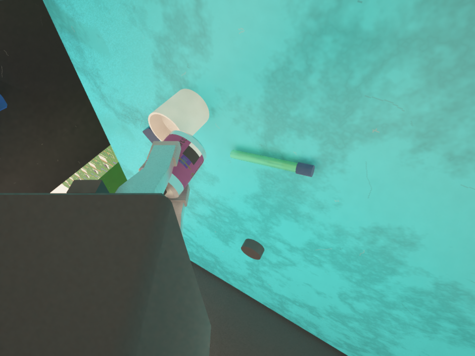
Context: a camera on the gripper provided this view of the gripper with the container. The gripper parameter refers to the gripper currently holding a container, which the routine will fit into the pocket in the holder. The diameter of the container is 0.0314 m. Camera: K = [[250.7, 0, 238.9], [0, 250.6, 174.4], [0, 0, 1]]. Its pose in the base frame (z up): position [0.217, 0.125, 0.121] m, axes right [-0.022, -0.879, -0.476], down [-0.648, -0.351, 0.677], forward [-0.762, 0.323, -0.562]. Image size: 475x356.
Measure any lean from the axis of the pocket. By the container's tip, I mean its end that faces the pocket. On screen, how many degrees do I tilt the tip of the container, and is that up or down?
5°, down
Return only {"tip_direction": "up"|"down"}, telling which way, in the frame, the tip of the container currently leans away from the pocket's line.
{"tip_direction": "up"}
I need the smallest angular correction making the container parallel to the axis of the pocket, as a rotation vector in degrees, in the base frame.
[0, 7, 0]
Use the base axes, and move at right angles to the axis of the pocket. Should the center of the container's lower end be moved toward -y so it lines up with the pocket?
no
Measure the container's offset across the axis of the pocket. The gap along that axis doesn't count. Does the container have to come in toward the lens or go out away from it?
out
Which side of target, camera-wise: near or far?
Near.
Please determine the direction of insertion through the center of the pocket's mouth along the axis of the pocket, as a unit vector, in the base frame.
[0.00, 0.00, -1.00]
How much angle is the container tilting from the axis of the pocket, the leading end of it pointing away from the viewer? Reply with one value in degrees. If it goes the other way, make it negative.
-5
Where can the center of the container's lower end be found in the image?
(189, 144)
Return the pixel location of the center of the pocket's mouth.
(165, 131)
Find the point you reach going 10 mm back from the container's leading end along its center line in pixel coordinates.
(181, 154)
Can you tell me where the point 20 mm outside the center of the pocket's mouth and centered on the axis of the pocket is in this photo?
(149, 146)
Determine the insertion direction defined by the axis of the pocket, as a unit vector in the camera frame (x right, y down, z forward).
[0.48, -0.68, 0.56]
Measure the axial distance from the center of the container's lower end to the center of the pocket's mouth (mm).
11 mm
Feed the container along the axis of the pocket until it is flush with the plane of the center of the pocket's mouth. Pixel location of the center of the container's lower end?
(197, 136)
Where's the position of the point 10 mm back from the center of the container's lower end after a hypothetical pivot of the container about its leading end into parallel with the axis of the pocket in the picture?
(181, 153)
